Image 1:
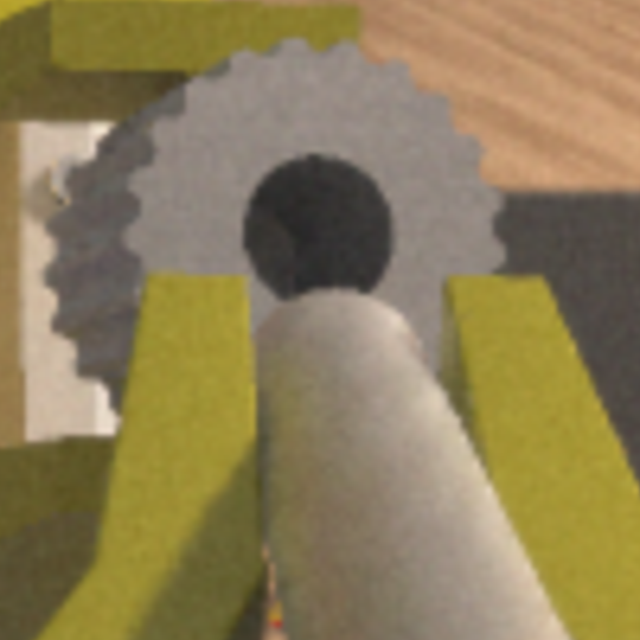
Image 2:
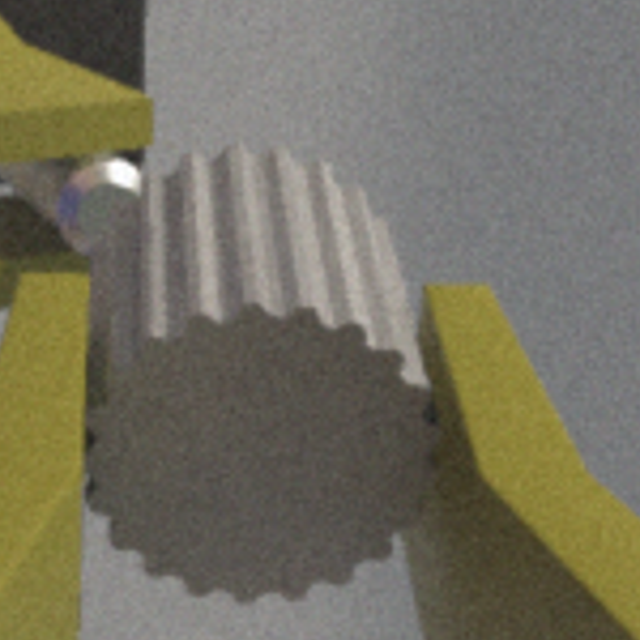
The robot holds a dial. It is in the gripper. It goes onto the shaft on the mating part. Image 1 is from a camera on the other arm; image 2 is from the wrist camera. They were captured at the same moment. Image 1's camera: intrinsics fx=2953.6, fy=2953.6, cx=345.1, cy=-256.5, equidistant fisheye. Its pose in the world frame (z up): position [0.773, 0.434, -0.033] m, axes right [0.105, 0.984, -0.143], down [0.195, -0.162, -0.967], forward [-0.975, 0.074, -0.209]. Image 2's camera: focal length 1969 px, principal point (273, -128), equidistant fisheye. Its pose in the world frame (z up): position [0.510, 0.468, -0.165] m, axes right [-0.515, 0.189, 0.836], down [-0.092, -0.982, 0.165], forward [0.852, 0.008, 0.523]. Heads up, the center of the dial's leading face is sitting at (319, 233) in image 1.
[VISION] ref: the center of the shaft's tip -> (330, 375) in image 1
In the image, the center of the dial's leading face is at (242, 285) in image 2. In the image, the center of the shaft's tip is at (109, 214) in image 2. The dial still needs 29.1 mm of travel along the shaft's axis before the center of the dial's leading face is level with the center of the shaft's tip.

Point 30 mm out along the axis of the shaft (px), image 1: (292, 260)
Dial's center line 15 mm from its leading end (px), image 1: (245, 259)
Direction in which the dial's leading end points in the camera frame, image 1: [0.30, -0.26, -0.92]
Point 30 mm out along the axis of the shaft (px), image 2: (223, 309)
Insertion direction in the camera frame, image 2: [-0.34, -0.06, 0.94]
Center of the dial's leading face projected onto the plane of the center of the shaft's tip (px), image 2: (129, 196)
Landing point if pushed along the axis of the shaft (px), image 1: (362, 338)
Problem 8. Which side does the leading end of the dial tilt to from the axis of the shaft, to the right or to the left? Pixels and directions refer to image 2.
Right
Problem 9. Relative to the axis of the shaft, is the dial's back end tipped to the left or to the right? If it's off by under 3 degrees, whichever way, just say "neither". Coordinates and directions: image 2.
Left
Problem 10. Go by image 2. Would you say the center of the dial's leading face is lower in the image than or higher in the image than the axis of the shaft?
Higher
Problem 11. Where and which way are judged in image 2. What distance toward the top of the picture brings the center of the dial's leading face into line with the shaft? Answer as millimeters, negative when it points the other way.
-1
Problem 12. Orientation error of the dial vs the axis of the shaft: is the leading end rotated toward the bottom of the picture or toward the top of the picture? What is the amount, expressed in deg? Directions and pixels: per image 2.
13 degrees up
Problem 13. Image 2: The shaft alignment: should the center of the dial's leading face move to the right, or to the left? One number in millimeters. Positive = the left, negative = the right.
2
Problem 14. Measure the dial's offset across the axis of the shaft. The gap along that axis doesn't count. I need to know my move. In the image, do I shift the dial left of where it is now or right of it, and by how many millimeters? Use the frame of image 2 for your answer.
Left of it, 2 mm
